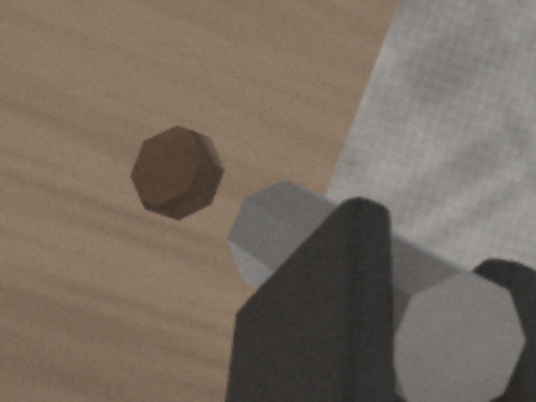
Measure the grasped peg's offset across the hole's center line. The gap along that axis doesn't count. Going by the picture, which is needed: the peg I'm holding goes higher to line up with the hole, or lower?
lower
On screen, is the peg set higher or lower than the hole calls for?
higher
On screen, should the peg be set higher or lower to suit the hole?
lower
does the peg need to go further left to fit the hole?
no
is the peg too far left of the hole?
yes
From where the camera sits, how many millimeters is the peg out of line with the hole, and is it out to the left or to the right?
3.9 mm, to the left
